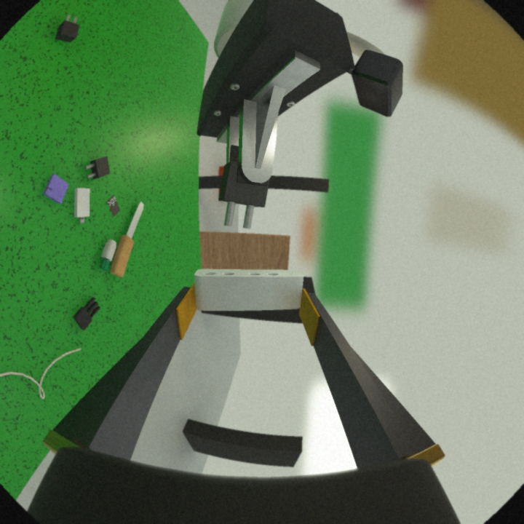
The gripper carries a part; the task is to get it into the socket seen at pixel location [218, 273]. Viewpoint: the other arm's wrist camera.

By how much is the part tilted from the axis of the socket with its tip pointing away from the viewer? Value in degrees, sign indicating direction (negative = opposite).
3
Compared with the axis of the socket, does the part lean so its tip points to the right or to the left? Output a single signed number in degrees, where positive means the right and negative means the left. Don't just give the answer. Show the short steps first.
Tip at [237, 227]
20 mm back along its center line: [242, 193]
If it were straight, that would be at [238, 193]
The difference has a component of 3.9 px to the right
At about 1.69 px/mm, that's 3.9 / 1.69 = 2.3 mm
Its back end leans asin(2.3 / 20) = 7° that way, so its tip points to the left
Answer: -7
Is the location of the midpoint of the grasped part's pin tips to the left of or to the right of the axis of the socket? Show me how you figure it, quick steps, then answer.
Tip at [237, 227], socket at [218, 273]
Gap along the axis ≈ 29.8 mm
Pushed straight in, it lands at [236, 276]
Its miss has a component of 17.2 px to the right
Scale that way ≈ 1.6 px/mm
Offset = 17.2 / 1.6 = 10.7 mm
Answer: Right
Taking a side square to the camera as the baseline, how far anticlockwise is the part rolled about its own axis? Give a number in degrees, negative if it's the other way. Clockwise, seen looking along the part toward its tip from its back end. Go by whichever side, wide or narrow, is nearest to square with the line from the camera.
21
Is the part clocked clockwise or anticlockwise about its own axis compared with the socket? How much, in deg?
17° anticlockwise
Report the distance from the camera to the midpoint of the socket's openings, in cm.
13.8 cm
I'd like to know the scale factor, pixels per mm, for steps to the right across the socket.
1.6
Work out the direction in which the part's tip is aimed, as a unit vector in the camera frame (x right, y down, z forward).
[-0.16, 0.97, 0.19]
